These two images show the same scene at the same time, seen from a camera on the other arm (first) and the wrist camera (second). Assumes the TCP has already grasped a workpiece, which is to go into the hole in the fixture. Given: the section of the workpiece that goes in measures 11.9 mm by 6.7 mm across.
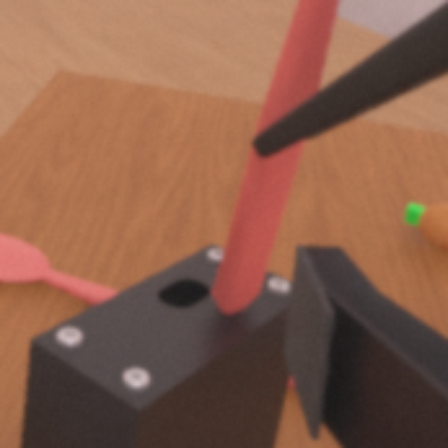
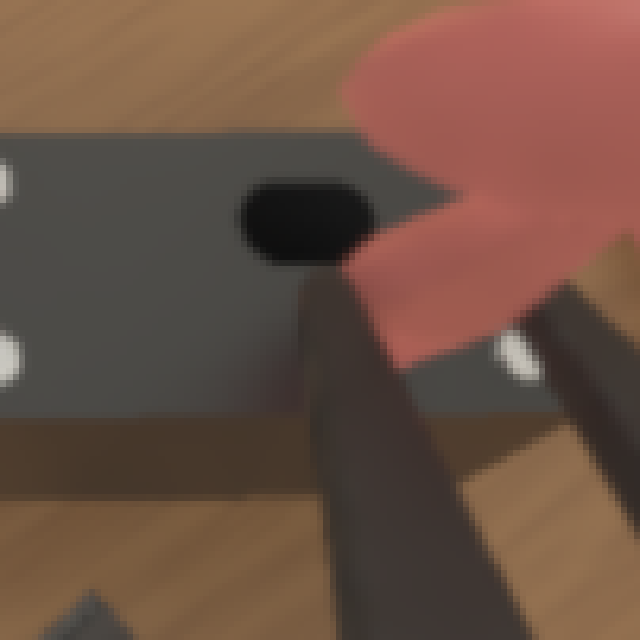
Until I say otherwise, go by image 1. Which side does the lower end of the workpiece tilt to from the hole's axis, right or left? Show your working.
Lower end at [232, 304]
50 mm back along its center line: [286, 115]
If it were straight, that would be at [272, 92]
The difference has a component of 16.0 px right
At about 5.12 px/mm, that's 16.0 / 5.12 = 3.1 mm
Its back end leans asin(3.1 / 50) = 4° that way, so its lower end points left
Answer: left
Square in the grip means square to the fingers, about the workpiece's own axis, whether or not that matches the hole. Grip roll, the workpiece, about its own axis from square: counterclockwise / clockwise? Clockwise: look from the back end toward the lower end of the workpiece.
clockwise
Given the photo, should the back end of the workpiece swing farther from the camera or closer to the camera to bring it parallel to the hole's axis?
farther
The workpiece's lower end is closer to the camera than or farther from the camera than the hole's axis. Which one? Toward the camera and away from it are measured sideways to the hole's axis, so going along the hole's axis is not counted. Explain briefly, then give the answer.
Image 1: lower end at [232, 304], hole at [184, 293]
Image 2: lower end at [362, 326], hole at [308, 222]
Let g be the gap along the axis, d the offset away from image 1's camera, and s the offset to the right in image 1
s ≈ 11.1 mm
In image 1 it looks -0.6 mm out along the axis: 0.86 g + 0.51 d - 0.02 s = -0.6
In image 2 it looks -4.8 mm out along the axis: 0.35 g + 0.89 d - 0.29 s = -4.8
Solving: g = 0.8 mm, d = -2.1 mm
Answer: closer
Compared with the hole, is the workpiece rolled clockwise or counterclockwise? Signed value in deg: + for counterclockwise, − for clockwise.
-11
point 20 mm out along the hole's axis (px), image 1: [197, 214]
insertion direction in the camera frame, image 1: [-0.13, 0.93, 0.35]
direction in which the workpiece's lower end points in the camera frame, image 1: [-0.16, 0.83, 0.53]
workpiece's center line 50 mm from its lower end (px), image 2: [439, 281]
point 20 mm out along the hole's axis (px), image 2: [352, 163]
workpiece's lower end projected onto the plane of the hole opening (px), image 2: [360, 328]
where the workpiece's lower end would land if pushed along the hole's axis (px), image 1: [232, 307]
